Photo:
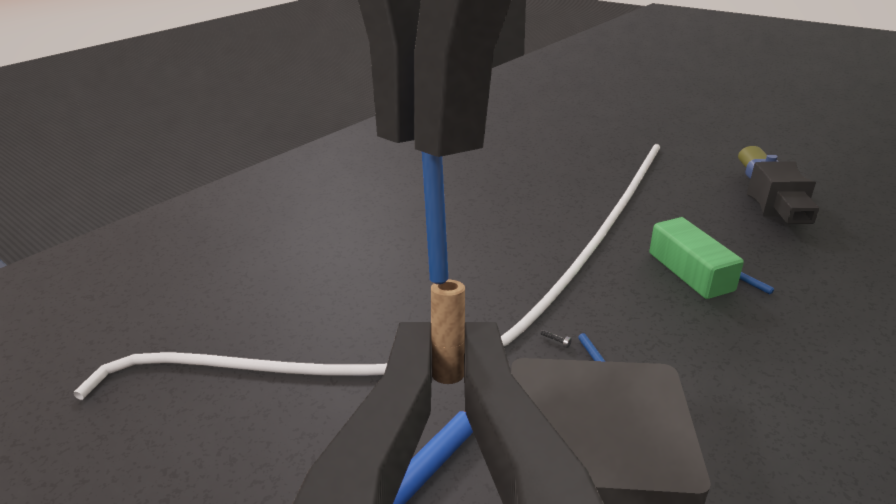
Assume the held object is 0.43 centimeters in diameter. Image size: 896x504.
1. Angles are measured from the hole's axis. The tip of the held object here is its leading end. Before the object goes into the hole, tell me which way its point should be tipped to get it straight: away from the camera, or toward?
Away
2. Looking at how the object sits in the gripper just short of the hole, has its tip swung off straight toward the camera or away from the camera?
Its tip has swung 3.1° toward the camera.
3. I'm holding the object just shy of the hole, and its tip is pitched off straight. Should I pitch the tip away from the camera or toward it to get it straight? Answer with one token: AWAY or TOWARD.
AWAY
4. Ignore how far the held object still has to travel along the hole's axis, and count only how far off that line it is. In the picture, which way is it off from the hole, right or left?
left
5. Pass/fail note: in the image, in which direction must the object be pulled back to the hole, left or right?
Right
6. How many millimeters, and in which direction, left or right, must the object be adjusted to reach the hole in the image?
2 mm, right
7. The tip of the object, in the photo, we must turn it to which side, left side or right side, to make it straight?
left
